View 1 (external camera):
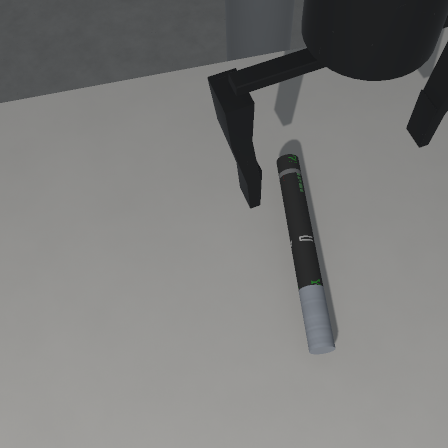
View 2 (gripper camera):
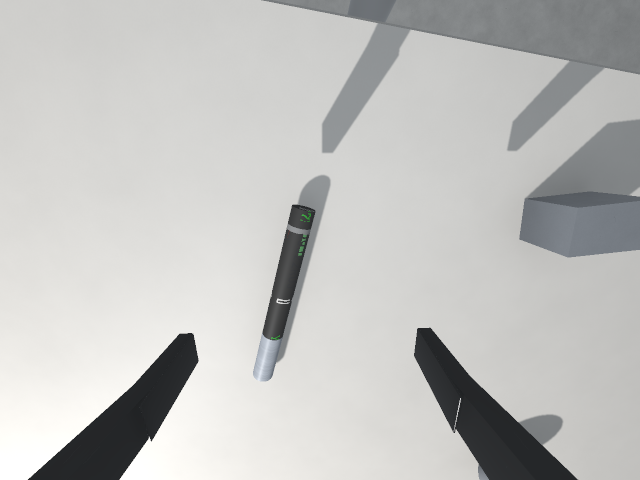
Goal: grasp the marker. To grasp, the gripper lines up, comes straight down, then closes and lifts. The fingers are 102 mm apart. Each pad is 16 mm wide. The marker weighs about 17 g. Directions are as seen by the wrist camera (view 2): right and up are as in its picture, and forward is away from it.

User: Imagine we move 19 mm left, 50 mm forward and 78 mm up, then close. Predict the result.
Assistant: A finger catches its edge, and pushes it aside.

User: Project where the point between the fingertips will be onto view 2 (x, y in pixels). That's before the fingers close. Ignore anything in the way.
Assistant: [282, 195]

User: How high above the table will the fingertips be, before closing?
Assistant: 3 mm
